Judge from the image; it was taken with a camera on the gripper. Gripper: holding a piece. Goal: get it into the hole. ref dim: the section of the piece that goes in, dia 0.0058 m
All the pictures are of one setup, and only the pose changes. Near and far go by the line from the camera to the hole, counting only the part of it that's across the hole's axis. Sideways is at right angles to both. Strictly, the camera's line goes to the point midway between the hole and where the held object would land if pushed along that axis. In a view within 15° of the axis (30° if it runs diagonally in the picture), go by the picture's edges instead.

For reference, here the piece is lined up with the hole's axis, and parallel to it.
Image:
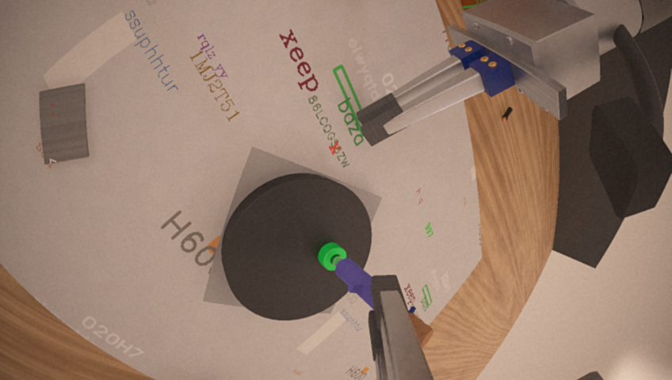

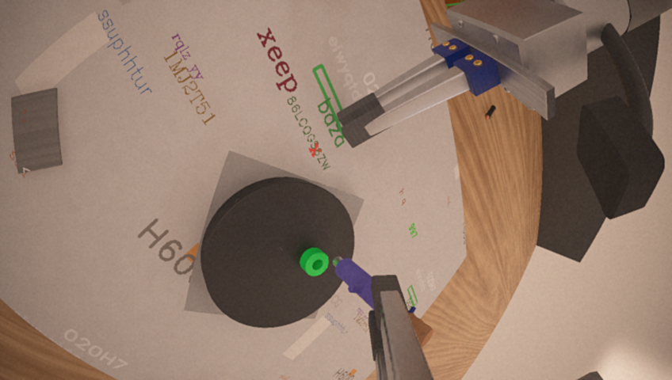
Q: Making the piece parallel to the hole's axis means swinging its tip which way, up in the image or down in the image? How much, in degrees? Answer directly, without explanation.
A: Down, 3 degrees

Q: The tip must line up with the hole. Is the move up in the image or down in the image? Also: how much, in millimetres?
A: Down, 9 mm
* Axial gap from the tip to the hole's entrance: 3 mm

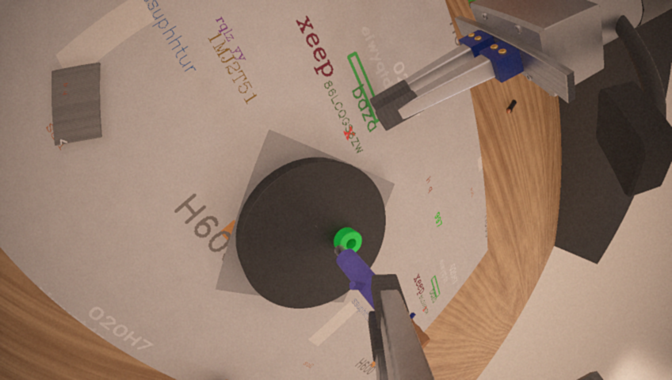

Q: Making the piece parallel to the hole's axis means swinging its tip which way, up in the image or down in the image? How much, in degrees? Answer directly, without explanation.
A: Down, 8 degrees

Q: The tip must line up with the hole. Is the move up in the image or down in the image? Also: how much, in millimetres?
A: Up, 6 mm
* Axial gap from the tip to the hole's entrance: 1 mm

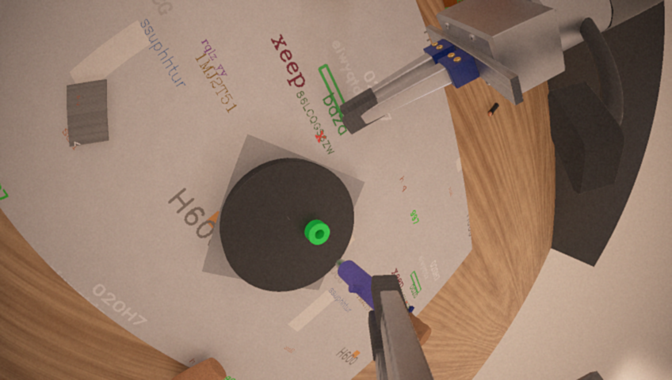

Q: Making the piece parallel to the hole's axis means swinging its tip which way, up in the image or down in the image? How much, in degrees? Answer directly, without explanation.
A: 0 degrees

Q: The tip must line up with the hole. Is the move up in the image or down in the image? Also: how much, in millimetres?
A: Up, 5 mm
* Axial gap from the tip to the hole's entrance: 27 mm

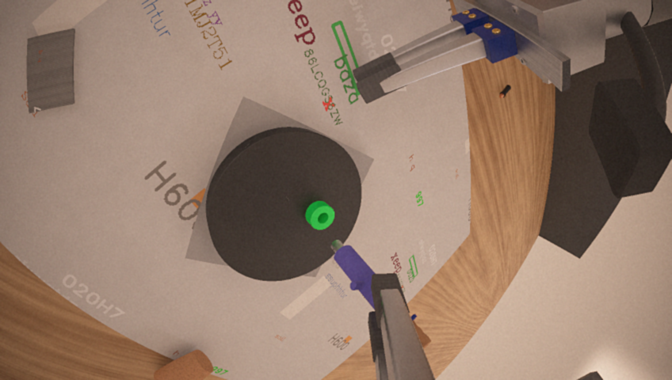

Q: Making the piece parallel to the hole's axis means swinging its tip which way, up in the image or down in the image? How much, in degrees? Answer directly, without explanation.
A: Down, 5 degrees

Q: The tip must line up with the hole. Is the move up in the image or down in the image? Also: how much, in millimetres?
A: Up, 5 mm
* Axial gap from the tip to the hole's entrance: 12 mm

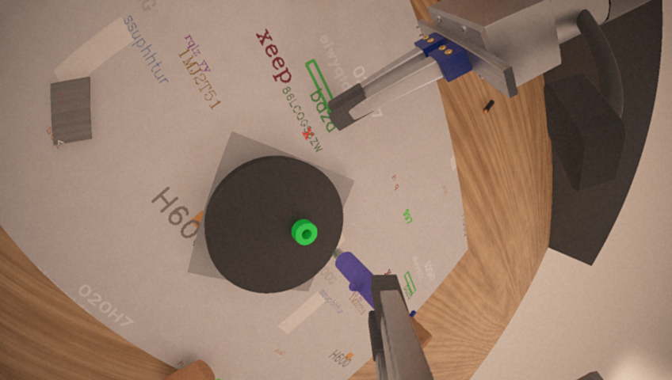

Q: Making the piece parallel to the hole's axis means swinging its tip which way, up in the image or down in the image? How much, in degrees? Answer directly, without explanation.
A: Down, 4 degrees

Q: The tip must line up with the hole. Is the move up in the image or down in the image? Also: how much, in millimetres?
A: Down, 4 mm
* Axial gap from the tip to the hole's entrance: 26 mm

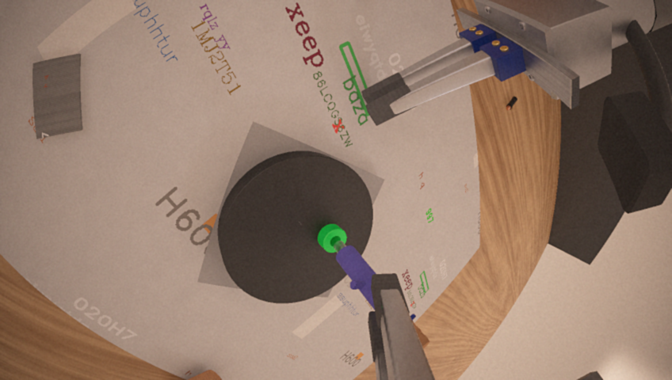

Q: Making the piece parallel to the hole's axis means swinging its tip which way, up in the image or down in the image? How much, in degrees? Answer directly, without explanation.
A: Down, 7 degrees

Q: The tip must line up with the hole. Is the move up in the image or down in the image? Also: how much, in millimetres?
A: 0 mm
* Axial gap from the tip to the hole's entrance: 3 mm
